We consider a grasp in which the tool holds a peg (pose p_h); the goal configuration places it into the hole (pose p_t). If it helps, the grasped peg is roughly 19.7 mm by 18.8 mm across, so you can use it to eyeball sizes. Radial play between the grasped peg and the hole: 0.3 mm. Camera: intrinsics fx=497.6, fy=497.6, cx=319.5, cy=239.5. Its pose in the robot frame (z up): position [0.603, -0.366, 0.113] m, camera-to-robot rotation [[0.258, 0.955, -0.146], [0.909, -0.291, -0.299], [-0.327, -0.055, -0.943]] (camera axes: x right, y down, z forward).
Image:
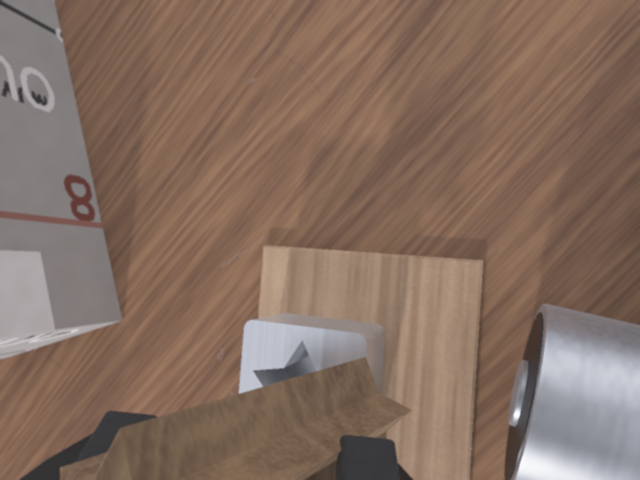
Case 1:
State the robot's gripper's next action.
Swing the peg's back end 14.7° to the right, pivoting on its leading end. Shift the peg 14 mm to the left and 1 mm toward the top of the picture. Then guide it straight in.
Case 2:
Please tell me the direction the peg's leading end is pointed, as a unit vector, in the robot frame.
[0.08, 0.24, -0.97]
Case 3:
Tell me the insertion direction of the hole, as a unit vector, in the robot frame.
[0.00, 0.00, -1.00]
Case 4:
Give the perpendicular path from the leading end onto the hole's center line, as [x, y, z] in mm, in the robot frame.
[-5.2, -12.9, 0.0]
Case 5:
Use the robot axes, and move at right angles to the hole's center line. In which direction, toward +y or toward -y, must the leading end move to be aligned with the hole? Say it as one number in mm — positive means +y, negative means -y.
-13
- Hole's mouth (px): (298, 395)
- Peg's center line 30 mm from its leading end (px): (256, 463)
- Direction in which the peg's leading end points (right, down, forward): [0.56, 0.06, 0.83]
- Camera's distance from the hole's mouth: 10.3 cm
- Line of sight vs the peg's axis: 32.3°
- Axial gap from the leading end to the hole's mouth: 2 mm
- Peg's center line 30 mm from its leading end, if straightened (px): (306, 475)
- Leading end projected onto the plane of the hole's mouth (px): (366, 408)
